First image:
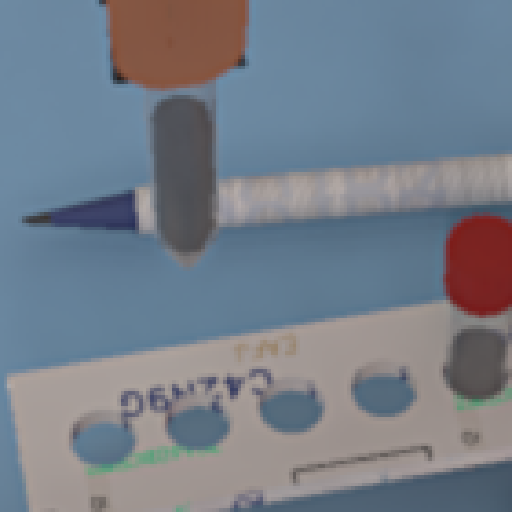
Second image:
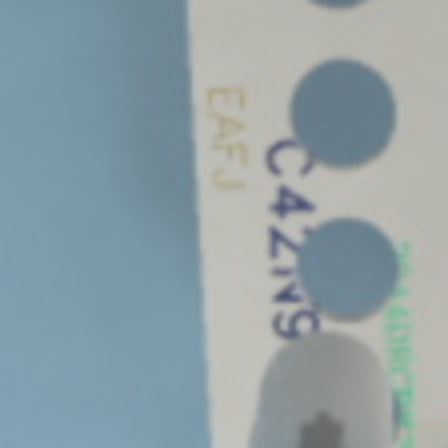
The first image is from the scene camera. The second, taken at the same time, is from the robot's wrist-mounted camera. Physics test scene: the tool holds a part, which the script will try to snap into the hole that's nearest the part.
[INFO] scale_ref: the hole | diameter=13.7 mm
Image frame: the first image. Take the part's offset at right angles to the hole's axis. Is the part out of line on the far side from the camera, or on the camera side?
On the far side from the camera, 1.6 mm.
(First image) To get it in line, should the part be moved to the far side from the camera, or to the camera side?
To the camera side, 1.6 mm.
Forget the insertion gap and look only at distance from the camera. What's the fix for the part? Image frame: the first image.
Move it toward the camera.
